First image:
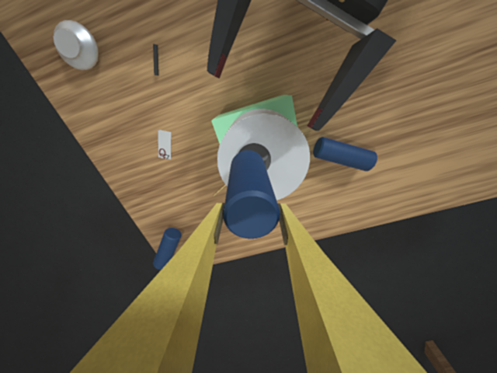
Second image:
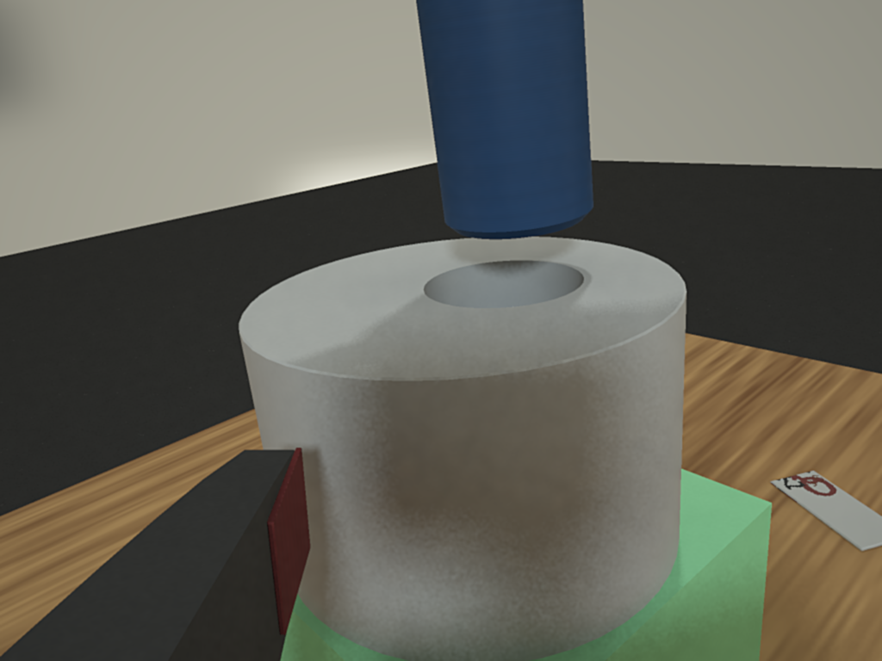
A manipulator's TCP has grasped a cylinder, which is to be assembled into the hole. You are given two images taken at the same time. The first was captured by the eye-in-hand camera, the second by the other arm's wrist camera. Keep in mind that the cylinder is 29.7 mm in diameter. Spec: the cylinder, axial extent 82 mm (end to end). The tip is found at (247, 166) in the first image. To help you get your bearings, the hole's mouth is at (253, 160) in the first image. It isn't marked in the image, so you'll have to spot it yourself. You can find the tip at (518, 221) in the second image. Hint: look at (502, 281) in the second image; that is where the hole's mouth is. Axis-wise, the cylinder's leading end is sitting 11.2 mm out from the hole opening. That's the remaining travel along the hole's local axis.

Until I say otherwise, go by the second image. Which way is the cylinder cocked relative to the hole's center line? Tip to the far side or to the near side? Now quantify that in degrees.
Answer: Far side, 2 degrees
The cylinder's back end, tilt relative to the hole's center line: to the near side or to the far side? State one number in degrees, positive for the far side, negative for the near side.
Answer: -2
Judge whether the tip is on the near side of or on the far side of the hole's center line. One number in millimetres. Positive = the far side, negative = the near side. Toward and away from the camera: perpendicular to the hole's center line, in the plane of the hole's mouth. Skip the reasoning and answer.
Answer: +4.3
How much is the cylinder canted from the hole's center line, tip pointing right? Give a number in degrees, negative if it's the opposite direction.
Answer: +2
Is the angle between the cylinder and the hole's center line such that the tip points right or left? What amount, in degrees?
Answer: Right, 2 degrees
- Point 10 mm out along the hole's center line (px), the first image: (253, 163)
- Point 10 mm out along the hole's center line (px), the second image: (499, 233)
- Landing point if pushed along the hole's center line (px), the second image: (521, 274)
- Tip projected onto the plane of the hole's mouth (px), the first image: (247, 162)
